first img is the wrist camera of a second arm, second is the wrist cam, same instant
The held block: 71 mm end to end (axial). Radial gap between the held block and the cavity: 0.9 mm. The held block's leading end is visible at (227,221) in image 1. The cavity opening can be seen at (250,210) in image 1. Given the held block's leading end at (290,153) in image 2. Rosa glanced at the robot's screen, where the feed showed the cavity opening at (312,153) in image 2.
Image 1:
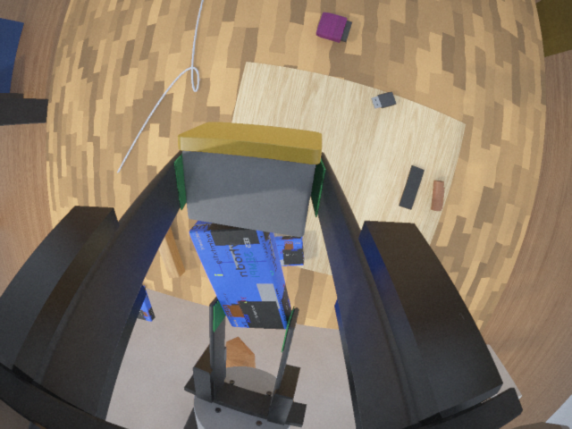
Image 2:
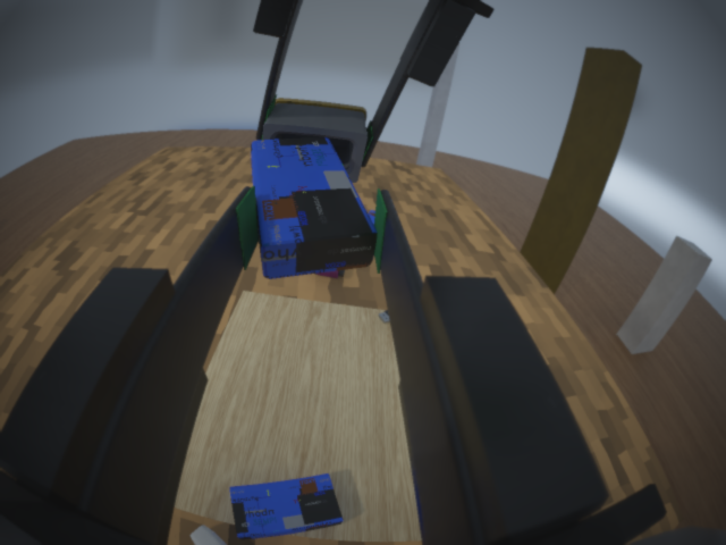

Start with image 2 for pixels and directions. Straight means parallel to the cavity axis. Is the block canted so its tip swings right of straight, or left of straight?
Left
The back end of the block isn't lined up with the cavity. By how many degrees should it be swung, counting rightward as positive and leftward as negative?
-15°
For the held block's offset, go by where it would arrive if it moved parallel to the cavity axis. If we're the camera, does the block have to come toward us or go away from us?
away from us
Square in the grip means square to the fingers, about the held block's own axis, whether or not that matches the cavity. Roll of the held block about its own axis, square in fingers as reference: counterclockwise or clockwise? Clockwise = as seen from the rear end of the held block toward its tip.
Clockwise
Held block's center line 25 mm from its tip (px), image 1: (241,262)
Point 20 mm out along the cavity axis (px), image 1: (250,245)
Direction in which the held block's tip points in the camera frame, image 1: [-0.17, -0.87, -0.46]
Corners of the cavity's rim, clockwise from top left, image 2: (273,134), (354,142), (348,173), (273,165)
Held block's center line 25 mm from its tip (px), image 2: (298,179)
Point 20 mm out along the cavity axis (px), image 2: (308,174)
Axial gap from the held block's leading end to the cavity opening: 6.1 mm
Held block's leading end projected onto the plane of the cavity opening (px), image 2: (292,147)
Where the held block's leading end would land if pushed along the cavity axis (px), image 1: (227,209)
